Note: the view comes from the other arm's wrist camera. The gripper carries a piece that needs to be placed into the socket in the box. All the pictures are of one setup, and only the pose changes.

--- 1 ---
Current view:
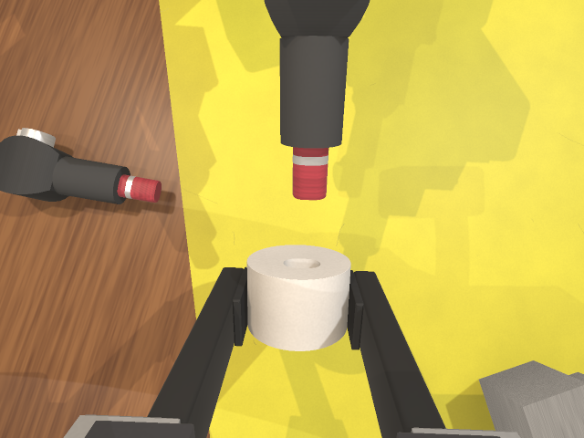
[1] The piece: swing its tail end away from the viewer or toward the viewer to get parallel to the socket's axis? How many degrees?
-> 12 deg away
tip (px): (309, 196)
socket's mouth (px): (301, 263)

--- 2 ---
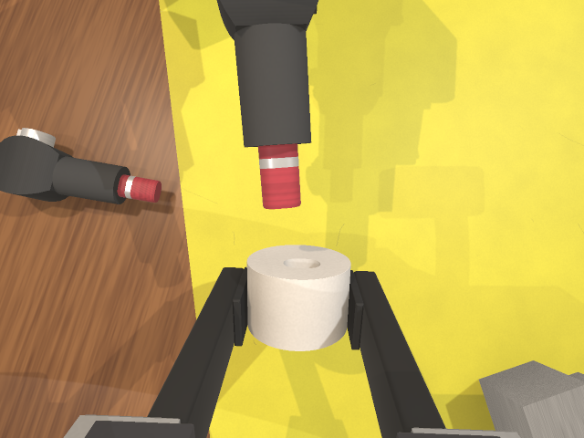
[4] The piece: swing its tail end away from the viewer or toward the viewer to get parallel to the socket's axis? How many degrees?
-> 0 deg
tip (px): (282, 206)
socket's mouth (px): (301, 263)

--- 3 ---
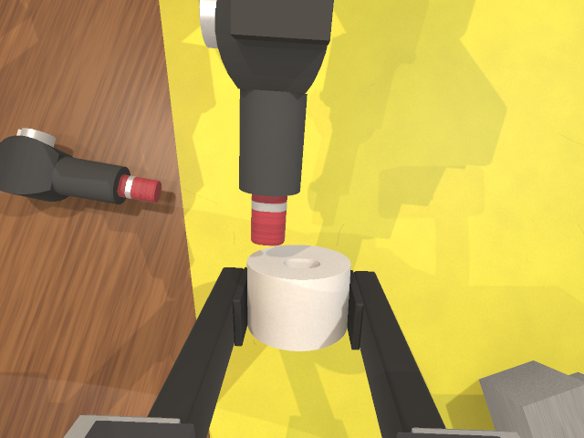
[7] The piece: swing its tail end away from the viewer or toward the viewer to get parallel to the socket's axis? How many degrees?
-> 7 deg away
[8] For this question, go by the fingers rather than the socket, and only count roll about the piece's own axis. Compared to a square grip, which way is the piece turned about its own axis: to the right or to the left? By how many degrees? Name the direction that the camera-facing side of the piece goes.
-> 0 deg
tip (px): (267, 240)
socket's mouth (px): (301, 263)

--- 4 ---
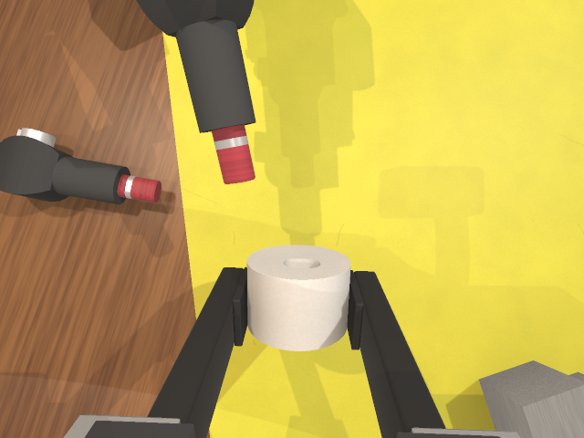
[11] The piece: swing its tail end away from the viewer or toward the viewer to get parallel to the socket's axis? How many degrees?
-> 3 deg away
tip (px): (239, 181)
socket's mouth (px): (301, 263)

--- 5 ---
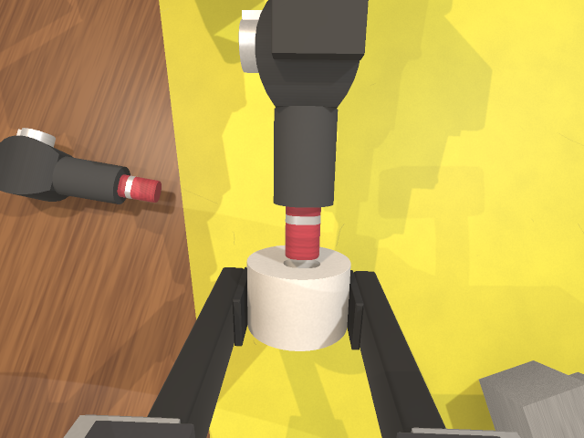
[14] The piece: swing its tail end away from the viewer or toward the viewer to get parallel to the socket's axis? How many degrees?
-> 0 deg
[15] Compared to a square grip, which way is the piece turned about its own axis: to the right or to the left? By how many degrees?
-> 0 deg
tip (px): (302, 256)
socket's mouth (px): (301, 263)

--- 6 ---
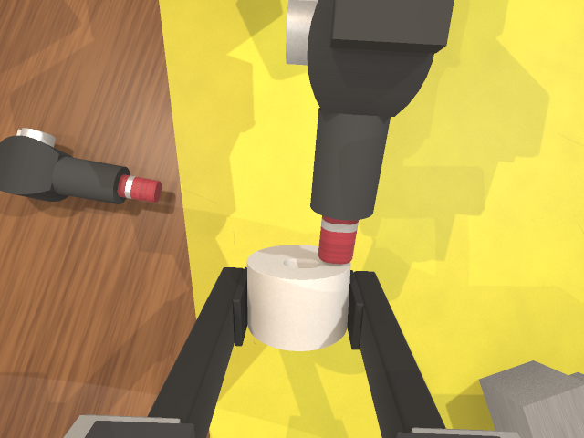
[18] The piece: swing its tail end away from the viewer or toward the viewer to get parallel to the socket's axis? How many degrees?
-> 13 deg away
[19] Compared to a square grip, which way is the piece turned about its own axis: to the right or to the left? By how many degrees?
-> 0 deg
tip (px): (335, 257)
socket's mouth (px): (301, 263)

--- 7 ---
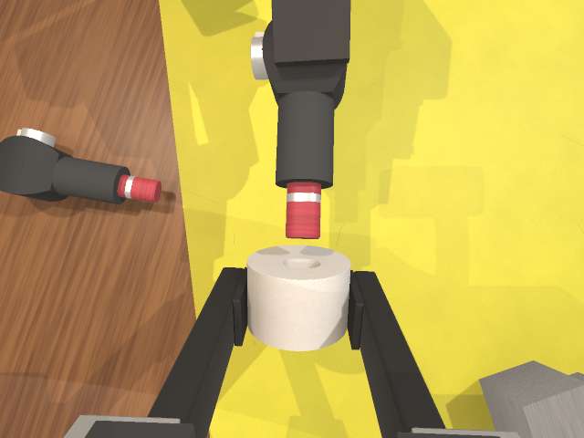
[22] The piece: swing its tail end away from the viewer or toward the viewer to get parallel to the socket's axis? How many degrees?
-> 19 deg toward
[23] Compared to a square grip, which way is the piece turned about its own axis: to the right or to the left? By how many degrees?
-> 0 deg
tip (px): (302, 238)
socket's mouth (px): (301, 263)

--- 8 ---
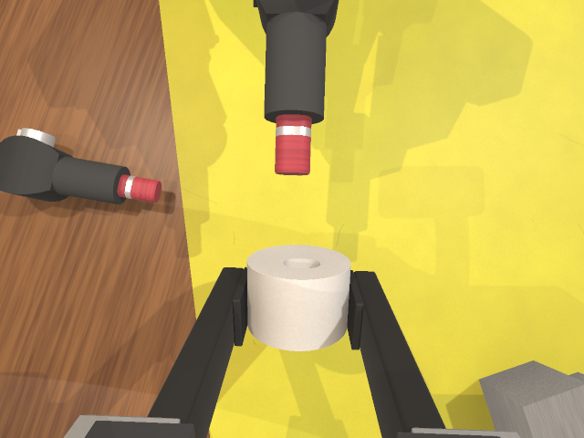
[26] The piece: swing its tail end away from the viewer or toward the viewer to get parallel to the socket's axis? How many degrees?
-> 11 deg toward
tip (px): (292, 173)
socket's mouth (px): (301, 263)
